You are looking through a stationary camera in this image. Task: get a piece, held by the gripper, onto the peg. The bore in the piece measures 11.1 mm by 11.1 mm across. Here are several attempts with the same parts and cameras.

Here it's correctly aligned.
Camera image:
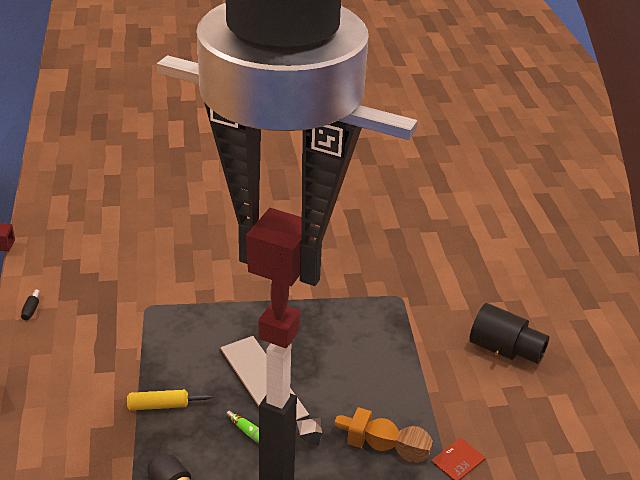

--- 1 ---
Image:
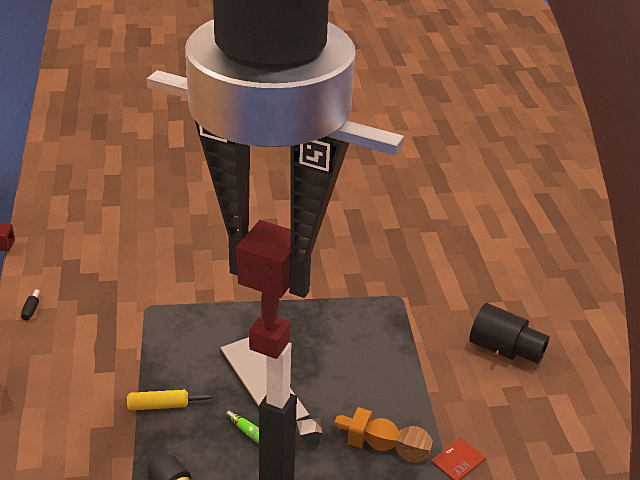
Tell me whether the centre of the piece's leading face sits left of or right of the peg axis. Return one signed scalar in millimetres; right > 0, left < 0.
-5.4
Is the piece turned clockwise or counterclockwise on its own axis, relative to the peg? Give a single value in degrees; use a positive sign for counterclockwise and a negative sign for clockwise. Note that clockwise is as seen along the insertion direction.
0.0
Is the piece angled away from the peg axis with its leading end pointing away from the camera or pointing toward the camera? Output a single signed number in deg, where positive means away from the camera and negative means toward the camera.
0.0
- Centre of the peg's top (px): (279, 346)
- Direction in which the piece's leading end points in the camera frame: [-0.04, 0.79, 0.62]

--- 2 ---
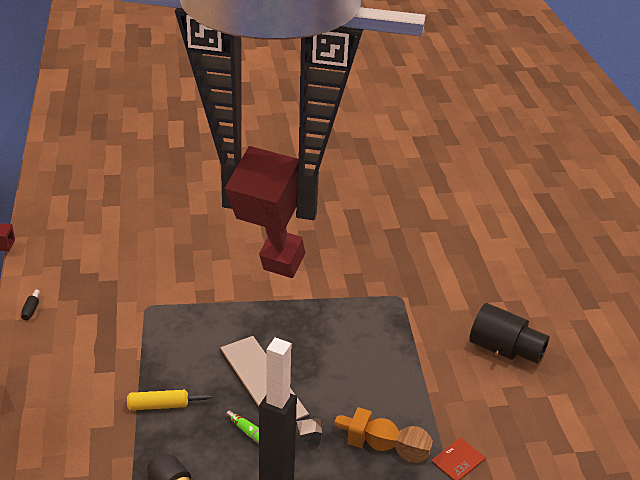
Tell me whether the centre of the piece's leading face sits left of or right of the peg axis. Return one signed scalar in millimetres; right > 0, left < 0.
2.1
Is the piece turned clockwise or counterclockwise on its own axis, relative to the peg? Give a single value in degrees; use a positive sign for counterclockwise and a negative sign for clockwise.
1.2
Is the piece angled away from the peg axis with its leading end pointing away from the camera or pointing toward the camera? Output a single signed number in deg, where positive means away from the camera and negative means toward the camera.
17.8
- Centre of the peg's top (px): (279, 346)
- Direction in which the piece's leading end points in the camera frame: [0.10, 0.56, 0.82]

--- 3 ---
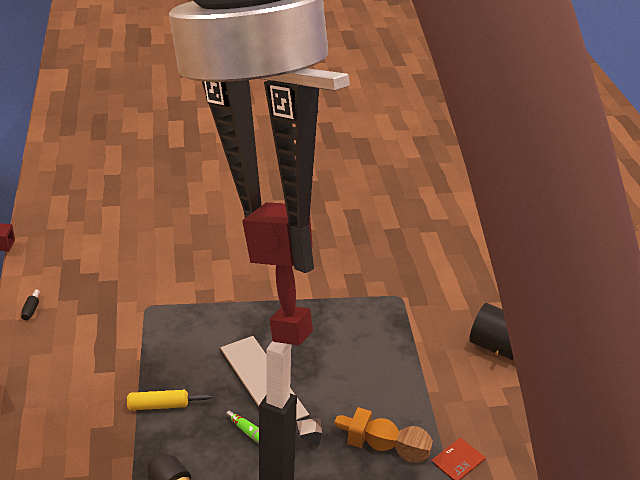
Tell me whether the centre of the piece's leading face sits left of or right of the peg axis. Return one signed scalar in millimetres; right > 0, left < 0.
7.9
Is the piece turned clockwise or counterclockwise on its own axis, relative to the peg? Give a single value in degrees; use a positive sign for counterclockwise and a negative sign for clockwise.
-0.3
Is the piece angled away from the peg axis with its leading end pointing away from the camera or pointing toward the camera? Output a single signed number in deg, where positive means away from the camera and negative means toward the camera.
-15.5
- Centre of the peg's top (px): (279, 346)
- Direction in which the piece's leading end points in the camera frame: [0.11, 0.92, 0.38]

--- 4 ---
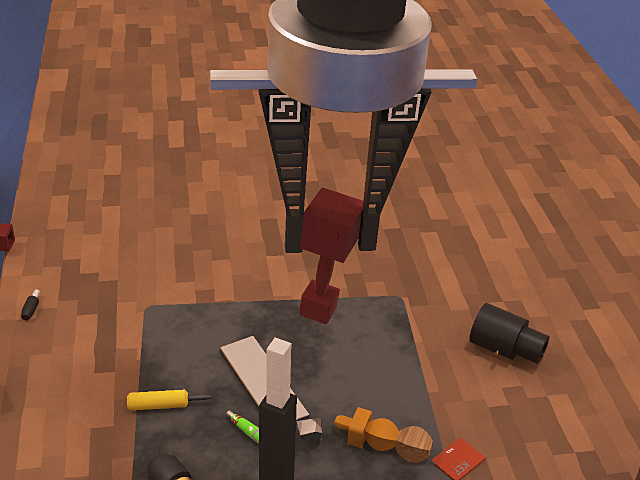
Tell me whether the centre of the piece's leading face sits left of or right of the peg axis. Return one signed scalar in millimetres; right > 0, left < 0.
22.0
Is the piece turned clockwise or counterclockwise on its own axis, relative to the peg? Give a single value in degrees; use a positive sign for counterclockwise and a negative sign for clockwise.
3.5
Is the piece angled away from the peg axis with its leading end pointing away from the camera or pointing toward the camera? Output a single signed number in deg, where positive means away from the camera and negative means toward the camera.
-0.8
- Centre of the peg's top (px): (279, 346)
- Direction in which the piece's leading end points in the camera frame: [-0.13, 0.79, 0.60]

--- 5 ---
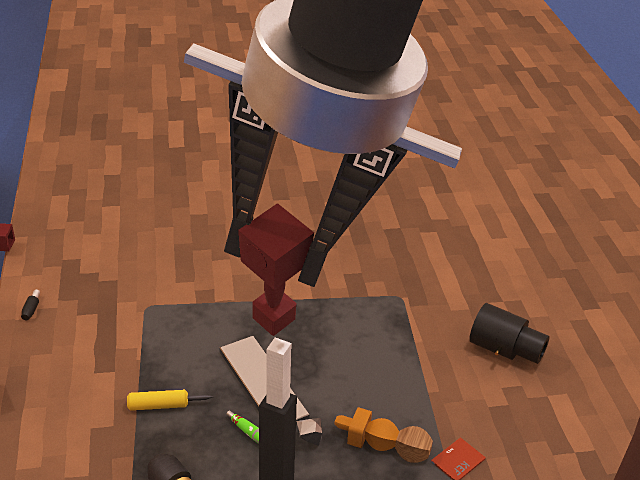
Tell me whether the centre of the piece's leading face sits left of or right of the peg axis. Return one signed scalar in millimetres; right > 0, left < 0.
-3.2
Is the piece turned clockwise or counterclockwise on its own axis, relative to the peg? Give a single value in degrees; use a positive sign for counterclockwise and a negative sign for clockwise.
-19.9
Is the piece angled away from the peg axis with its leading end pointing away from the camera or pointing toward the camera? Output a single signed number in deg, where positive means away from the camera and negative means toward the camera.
12.1
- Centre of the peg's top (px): (279, 346)
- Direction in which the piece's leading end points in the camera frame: [-0.05, 0.64, 0.77]

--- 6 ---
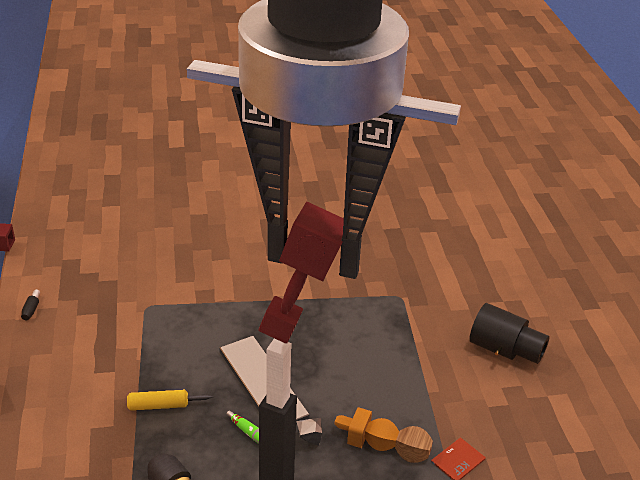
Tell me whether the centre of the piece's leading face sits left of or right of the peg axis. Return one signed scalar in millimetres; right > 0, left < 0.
-1.5
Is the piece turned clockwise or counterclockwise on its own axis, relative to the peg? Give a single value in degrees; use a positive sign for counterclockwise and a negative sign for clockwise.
8.7
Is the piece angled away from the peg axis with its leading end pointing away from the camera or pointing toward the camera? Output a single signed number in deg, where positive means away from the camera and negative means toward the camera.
-4.0
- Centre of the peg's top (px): (279, 346)
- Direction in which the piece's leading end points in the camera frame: [-0.35, 0.78, 0.52]

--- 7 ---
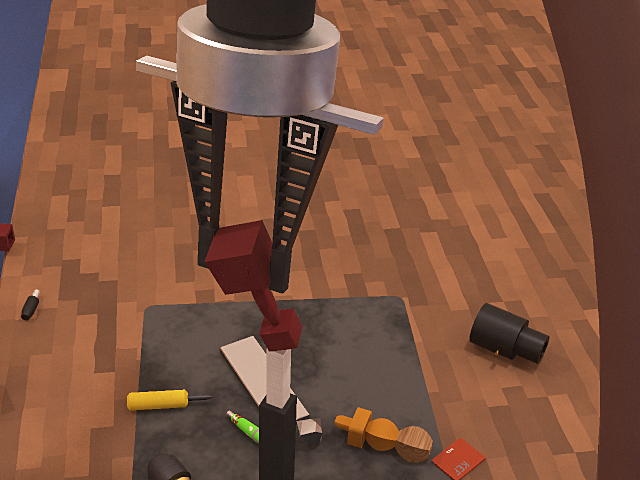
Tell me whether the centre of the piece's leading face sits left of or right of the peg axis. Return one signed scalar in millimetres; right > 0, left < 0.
3.8
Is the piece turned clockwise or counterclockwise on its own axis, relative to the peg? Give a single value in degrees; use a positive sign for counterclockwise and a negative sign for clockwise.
14.6
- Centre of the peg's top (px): (279, 346)
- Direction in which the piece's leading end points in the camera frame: [0.34, 0.74, 0.58]
